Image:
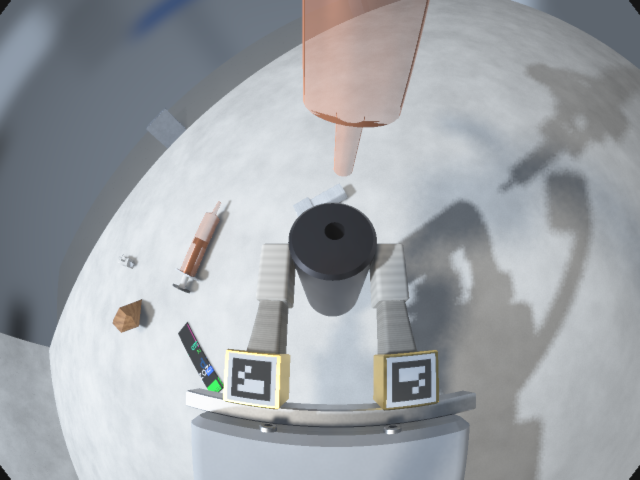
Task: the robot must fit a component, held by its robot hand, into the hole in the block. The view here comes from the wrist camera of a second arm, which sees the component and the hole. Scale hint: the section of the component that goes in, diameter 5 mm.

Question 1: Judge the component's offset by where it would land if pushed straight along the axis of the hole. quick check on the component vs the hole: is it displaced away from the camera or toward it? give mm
toward the camera, 1.0 mm
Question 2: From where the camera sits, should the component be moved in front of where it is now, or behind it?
behind
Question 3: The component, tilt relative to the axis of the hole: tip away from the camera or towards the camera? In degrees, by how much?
0 degrees
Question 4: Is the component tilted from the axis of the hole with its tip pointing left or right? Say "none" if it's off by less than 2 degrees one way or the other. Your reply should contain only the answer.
left
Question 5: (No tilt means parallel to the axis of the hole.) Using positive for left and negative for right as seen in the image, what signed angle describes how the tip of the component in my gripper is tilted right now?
4°
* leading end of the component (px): (343, 169)
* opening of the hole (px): (334, 230)
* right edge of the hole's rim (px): (345, 231)
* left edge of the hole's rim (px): (324, 230)
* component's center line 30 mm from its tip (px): (362, 25)
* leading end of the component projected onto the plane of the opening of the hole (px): (340, 234)
